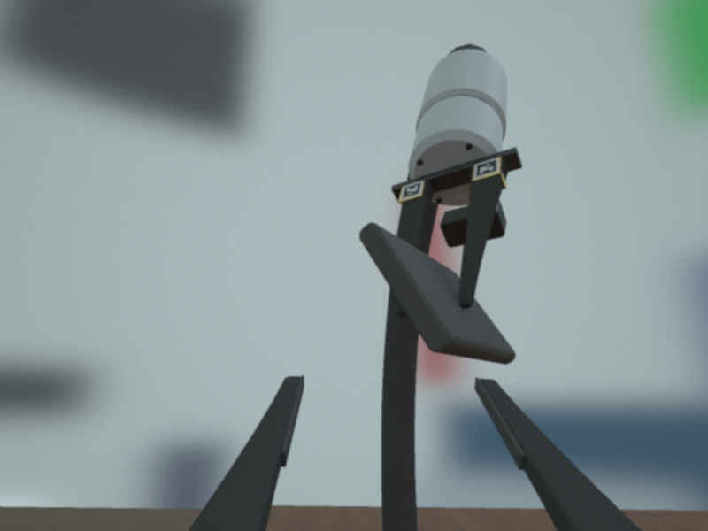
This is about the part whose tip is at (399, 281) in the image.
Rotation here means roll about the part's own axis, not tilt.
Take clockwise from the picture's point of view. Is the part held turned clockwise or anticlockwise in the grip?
Anticlockwise
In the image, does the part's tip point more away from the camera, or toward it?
Toward
